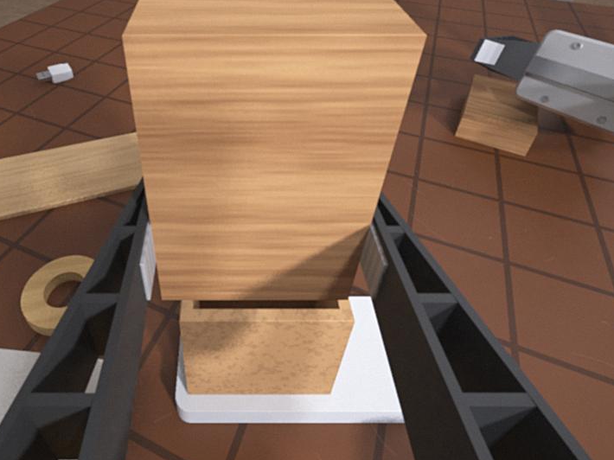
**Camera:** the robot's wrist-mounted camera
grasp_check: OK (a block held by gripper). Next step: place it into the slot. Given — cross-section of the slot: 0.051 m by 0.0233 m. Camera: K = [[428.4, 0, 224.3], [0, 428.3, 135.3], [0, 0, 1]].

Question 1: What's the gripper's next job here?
Shift the block 3.8 mm right and 20.0 mm away from the camera. Then push it straight in.

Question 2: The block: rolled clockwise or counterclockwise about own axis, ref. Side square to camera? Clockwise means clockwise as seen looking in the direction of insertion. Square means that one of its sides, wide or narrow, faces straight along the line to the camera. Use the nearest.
Counterclockwise
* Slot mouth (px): [263, 279]
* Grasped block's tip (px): [252, 266]
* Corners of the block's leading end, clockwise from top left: [170, 236], [331, 236], [348, 300], [162, 300]
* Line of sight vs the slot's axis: 35 degrees
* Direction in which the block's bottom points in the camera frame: [0.00, 0.80, 0.59]
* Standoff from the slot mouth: 34.5 mm
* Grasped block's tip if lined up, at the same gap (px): [269, 215]
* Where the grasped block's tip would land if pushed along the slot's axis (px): [248, 330]
